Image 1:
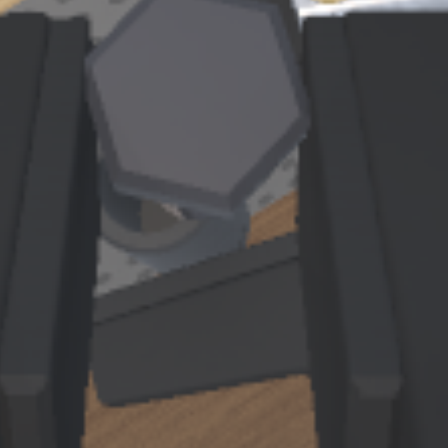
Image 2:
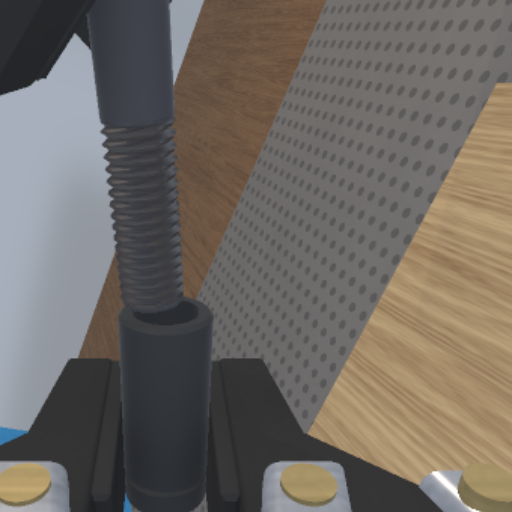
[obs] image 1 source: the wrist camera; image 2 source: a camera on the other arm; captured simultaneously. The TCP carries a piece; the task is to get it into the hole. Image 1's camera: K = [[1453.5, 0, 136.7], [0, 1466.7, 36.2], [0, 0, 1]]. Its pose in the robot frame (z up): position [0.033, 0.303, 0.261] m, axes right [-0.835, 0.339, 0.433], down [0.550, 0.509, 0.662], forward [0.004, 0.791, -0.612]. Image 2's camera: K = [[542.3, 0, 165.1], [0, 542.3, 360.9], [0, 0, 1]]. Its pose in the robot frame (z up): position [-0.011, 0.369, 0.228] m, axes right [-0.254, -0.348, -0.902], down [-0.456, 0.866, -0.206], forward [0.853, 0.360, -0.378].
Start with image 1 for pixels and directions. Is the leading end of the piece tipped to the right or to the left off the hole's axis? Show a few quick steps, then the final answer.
Leading end at [196, 175]
30 mm back along its center line: [195, 93]
If it were straight, that would be at [115, 75]
The difference has a component of 79.6 px to the right
At about 22.2 px/mm, that's 79.6 / 22.2 = 3.6 mm
Its rear end leans asin(3.6 / 30) = 7° that way, so its leading end points to the left
=> left
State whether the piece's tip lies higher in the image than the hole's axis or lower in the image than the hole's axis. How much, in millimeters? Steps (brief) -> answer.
Leading end at [196, 175], hole at [147, 180]
Gap along the axis ≈ 2.7 mm
Pushed straight in, it lands at [201, 181]
Its miss has a component of 1.8 px toward the bottom of the picture
Scale that way ≈ 15.08 px/mm
Offset = 1.8 / 15.08 = 0.1 mm
=> 0.1 mm lower
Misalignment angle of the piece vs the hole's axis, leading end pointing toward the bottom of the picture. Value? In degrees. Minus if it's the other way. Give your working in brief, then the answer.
Leading end at [196, 175]
30 mm back along its center line: [195, 93]
If it were straight, that would be at [115, 75]
The difference has a component of 20.0 px toward the bottom of the picture
At about 22.15 px/mm, that's 20.0 / 22.15 = 0.9 mm
Its rear end leans asin(0.9 / 30) = 2° that way, so its leading end points toward the top of the picture
=> -2
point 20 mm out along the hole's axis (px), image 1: [89, 126]
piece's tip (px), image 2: [152, 298]
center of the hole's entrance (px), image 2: [165, 311]
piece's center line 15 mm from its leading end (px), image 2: [138, 126]
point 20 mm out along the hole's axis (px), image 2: [166, 90]
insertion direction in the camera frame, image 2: [0.00, 0.88, 0.47]
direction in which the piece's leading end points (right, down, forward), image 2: [0.06, 0.83, 0.56]
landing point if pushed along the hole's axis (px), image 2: [153, 325]
